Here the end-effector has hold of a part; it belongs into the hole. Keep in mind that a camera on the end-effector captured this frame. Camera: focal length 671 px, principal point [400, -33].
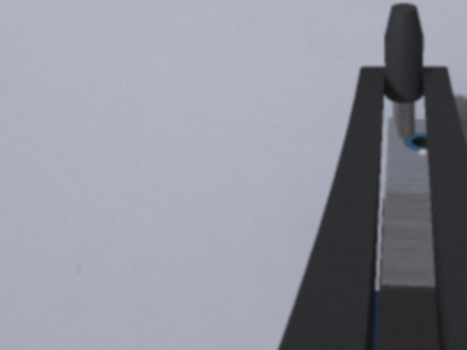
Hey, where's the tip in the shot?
[403, 135]
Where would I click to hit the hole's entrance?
[422, 142]
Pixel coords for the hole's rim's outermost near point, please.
[422, 147]
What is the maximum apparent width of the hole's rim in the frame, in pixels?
22
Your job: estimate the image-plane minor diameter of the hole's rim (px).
11
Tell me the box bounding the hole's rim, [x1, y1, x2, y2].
[411, 136, 433, 147]
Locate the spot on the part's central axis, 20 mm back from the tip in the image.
[404, 59]
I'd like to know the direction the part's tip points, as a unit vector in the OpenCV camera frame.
[0.00, 0.96, 0.28]
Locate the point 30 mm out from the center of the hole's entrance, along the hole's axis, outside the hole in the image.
[428, 36]
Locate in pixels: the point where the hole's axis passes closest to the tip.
[424, 106]
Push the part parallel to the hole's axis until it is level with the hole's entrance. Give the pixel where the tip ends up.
[401, 174]
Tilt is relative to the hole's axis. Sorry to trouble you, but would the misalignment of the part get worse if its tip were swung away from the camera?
Yes
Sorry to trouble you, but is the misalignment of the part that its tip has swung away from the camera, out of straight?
Yes
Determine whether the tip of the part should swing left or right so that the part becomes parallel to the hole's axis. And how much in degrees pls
2° left
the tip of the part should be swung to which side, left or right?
left
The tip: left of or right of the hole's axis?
Left
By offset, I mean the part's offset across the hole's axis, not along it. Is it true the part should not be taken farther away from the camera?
No
